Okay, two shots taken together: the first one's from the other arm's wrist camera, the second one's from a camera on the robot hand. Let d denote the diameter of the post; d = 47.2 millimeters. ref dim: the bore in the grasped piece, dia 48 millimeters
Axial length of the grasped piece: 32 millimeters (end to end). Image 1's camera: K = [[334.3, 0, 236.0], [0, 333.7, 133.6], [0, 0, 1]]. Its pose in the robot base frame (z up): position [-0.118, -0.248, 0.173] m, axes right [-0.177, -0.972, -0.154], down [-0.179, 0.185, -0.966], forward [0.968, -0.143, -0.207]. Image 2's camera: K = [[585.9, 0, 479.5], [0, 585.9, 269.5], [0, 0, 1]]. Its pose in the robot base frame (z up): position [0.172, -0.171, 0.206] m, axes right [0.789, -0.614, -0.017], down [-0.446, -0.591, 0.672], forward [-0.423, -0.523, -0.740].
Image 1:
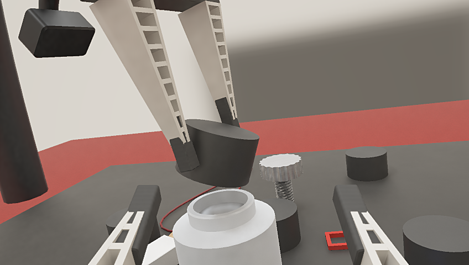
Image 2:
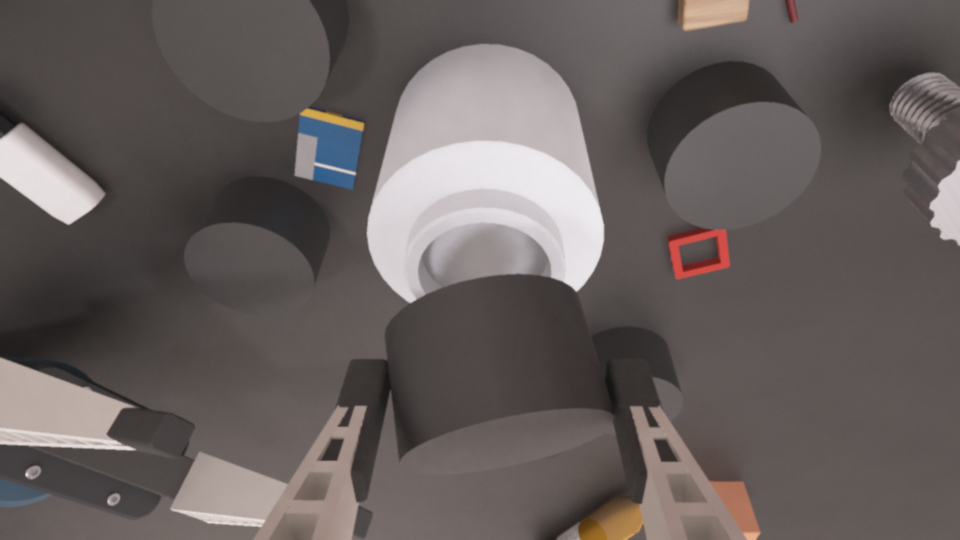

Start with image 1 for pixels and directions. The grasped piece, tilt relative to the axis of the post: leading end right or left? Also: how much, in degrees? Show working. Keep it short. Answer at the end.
Leading end at (212,173)
30 mm back along its center line: (221,131)
If it were straight, that would be at (204,131)
The difference has a component of 16.6 px right
At about 1.5 px/mm, that's 16.6 / 1.5 = 11.1 mm
Its back end leans asin(11.1 / 30) = 22° that way, so its leading end points left
=> Left, 22 degrees
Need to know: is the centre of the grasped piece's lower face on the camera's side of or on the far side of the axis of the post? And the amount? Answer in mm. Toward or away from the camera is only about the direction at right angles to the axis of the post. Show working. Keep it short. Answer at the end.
Image 1: leading end at (212,173), post at (220,201)
Image 2: leading end at (483,323), post at (484,275)
Let g be the gap along the axis, d the offset away from image 1's camera, and s the offset to the right in image 1
s ≈ -2.1 mm
In image 1 it looks 19.9 mm out along the axis: 0.92 g + 0.39 d = 19.9
In image 2 it looks -0.1 mm across the axis (right is positive): 0.82 d + 0.57 s = -0.1
Solving: g = 21.1 mm, d = 1.3 mm
=> Far side, 1.3 mm
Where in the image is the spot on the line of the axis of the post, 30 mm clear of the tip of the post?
(213,160)
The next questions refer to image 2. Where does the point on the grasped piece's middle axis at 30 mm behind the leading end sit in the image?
(507,437)
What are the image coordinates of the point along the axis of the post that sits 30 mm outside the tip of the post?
(483,356)
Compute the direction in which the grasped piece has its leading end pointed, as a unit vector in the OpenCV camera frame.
[-0.19, -0.86, 0.48]
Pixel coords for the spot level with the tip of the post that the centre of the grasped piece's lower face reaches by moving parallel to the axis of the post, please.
(484,269)
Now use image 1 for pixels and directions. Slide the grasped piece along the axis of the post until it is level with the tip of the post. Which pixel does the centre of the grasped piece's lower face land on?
(217,201)
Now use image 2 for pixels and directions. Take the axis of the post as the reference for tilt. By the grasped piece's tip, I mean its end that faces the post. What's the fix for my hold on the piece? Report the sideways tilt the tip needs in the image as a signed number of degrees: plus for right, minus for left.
12°
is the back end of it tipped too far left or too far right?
right
